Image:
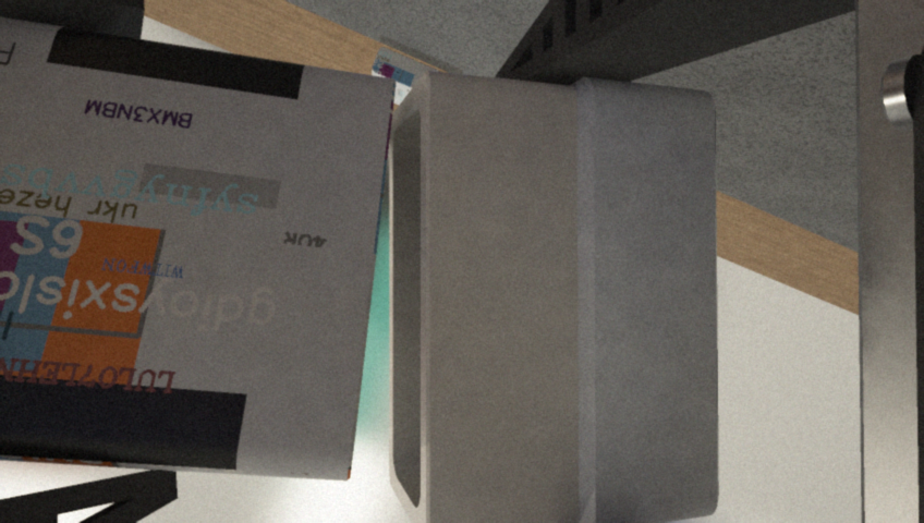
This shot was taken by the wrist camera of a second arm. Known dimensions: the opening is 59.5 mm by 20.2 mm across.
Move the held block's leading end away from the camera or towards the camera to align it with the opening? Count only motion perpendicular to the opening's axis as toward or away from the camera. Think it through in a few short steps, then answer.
Leading end at [374, 273], opening at [405, 302]
Gap along the axis ≈ 5.5 mm
Pushed straight in, it lands at [409, 273]
Its miss has a component of 4.6 px towards the camera
Scale that way ≈ 1.41 px/mm
Offset = 4.6 / 1.41 = 3.3 mm
Final answer: away
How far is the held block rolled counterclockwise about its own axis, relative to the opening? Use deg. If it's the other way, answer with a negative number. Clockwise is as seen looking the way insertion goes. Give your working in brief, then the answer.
Across its leading end, its midline runs from [350, 475] to [393, 106]
Matched to the opening, that would run from [352, 465] to [395, 85]
So it's rolled about 15° counterclockwise
Final answer: 15
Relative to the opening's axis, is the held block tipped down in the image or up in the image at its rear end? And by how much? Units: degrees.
7 degrees up
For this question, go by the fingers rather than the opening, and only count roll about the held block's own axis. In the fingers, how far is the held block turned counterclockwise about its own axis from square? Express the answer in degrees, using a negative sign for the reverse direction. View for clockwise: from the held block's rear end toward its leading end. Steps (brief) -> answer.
Across its leading end, its midline runs from [350, 475] to [393, 106]
Square in the fingers, that would run from [351, 475] to [393, 103]
So it's rolled about 2° counterclockwise
Final answer: 2
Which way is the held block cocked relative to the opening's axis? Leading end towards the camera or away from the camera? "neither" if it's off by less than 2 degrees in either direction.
towards
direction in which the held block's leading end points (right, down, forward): [0.98, 0.11, 0.14]
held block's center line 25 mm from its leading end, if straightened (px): [193, 273]
